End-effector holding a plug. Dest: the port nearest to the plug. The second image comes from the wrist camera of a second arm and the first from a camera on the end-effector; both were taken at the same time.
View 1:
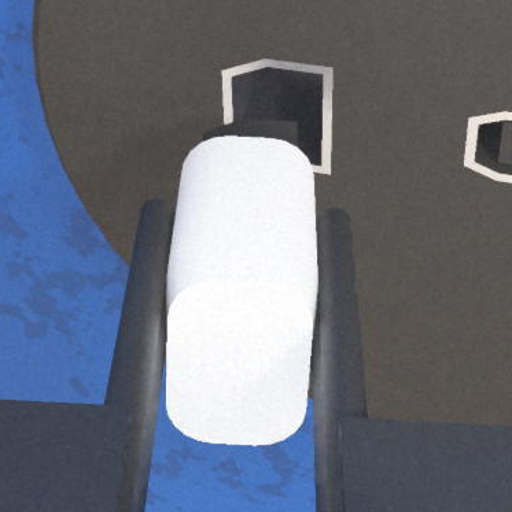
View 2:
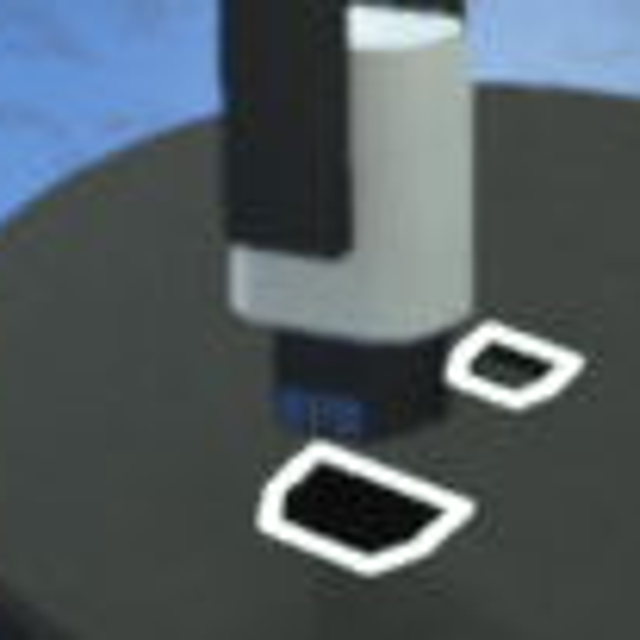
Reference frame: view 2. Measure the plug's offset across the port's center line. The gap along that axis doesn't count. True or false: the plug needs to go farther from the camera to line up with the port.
True
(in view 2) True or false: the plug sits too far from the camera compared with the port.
False
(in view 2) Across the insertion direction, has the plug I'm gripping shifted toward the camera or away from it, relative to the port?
It has shifted toward the camera.
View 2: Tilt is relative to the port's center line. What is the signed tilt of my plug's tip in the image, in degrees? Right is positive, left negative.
4°
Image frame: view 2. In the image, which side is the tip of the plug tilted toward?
Right
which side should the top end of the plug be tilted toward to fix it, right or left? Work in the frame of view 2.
right
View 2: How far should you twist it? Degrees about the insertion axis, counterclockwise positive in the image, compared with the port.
+2
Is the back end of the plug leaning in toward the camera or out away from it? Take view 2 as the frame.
away
